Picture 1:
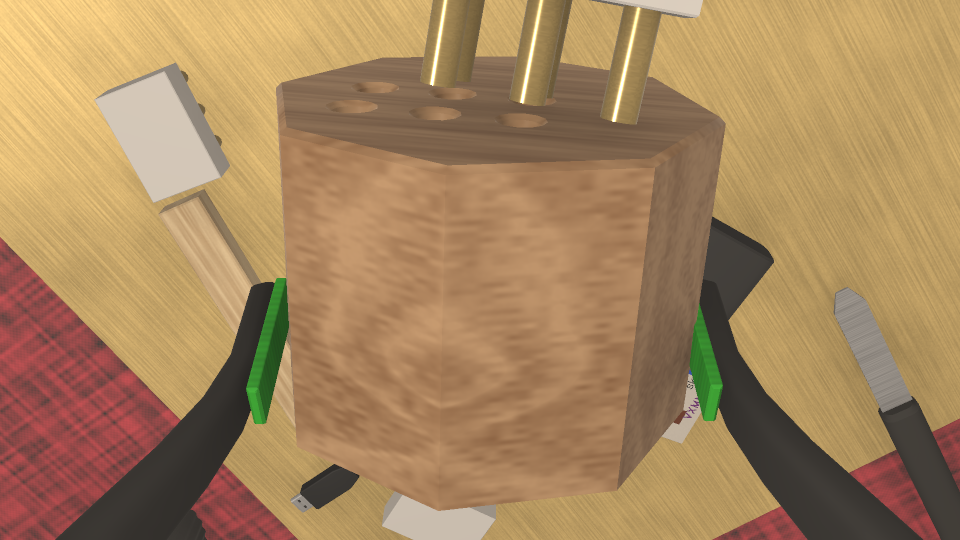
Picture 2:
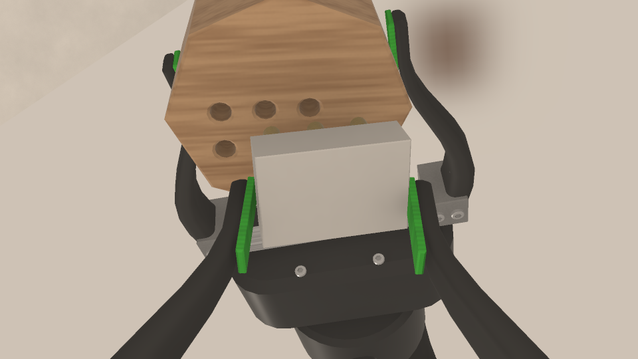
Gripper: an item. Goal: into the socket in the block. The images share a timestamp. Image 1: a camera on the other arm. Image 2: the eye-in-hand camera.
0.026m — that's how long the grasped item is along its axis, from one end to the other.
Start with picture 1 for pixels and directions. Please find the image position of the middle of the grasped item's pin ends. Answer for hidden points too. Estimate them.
(531, 98)

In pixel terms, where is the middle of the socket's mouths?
(444, 102)

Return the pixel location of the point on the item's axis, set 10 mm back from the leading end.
(546, 23)

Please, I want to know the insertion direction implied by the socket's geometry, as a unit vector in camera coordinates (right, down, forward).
[-0.04, 0.91, 0.41]

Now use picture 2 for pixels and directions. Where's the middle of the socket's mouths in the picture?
(266, 130)

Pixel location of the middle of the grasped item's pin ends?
(316, 149)

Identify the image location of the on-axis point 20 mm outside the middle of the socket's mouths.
(267, 173)

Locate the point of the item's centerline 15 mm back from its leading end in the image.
(326, 174)

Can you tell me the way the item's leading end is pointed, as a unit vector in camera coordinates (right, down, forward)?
[-0.19, -0.47, 0.86]

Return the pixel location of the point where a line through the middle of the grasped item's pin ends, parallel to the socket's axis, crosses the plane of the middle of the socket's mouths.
(315, 143)

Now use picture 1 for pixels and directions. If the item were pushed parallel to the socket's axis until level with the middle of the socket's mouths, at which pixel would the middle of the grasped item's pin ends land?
(530, 119)

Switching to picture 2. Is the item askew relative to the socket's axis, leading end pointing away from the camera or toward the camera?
Away

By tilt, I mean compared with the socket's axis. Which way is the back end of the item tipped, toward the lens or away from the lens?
Toward the lens

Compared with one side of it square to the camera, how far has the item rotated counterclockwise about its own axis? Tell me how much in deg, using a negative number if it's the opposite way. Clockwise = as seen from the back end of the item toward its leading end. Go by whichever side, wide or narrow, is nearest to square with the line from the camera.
-19

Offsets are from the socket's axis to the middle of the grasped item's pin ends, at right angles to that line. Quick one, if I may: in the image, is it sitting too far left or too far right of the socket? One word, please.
right

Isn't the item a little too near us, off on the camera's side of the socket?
No
